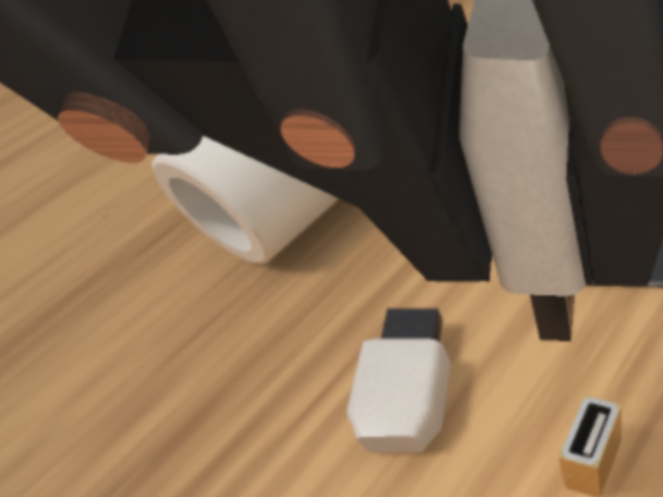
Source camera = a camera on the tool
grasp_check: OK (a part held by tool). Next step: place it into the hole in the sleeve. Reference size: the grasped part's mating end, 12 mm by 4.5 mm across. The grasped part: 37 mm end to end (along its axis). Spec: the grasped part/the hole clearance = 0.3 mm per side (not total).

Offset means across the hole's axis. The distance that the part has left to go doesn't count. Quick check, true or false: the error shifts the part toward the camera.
True
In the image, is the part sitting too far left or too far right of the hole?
Left
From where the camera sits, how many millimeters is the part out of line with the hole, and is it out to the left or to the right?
2.8 mm, to the left
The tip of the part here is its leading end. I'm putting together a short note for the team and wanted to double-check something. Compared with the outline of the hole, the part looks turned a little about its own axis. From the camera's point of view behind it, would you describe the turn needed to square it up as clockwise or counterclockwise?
Clockwise
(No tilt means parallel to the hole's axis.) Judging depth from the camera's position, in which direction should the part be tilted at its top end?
Away from the camera's position
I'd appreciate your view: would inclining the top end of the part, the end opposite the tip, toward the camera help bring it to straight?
No
